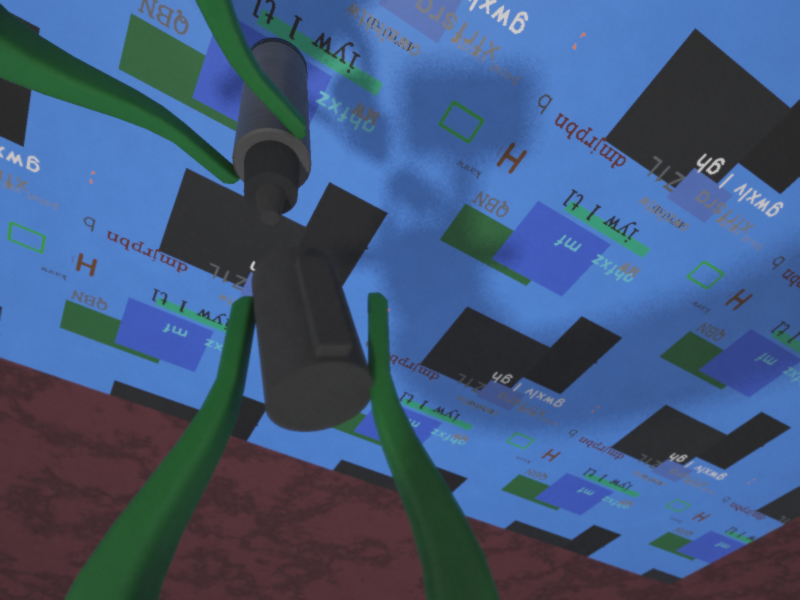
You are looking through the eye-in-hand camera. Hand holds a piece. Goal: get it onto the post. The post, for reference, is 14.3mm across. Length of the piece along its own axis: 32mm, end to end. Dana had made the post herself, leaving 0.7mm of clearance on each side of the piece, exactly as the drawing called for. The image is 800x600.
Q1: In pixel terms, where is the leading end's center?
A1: (295, 280)
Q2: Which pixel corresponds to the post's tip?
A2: (270, 217)
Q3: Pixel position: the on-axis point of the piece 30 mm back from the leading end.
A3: (319, 390)
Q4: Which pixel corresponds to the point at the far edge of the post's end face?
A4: (270, 224)
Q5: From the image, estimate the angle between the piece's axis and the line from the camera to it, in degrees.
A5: 39°
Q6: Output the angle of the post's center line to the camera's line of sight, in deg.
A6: 39°
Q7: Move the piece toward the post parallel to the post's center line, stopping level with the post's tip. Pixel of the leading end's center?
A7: (294, 224)
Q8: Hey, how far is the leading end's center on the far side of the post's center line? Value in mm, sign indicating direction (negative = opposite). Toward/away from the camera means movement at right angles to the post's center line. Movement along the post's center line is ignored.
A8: +1
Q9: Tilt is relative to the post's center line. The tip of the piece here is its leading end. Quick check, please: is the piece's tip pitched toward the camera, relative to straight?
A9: No
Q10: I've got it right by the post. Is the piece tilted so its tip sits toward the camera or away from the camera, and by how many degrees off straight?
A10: Tip away from the camera, 7°
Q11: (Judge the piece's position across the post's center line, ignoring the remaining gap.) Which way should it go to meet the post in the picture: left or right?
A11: Left
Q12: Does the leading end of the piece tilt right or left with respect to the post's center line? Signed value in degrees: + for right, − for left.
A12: -7
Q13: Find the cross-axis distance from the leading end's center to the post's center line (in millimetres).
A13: 6 mm
